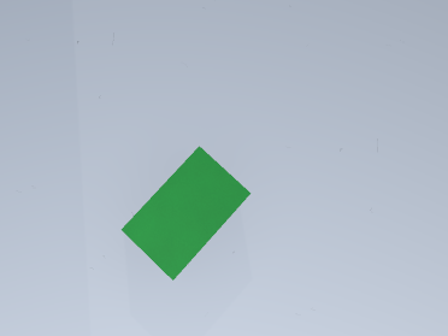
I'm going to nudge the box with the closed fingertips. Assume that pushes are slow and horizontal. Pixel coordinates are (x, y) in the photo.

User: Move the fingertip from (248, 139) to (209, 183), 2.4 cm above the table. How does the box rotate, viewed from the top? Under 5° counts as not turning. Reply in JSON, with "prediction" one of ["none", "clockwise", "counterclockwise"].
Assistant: {"prediction": "none"}
